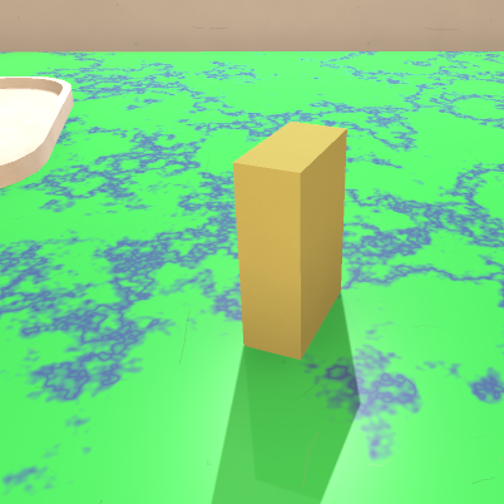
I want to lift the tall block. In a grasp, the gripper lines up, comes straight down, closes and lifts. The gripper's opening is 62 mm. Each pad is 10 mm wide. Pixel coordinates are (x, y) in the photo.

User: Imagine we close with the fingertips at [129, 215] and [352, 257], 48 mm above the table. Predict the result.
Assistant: The fingers miss it, and close on air.
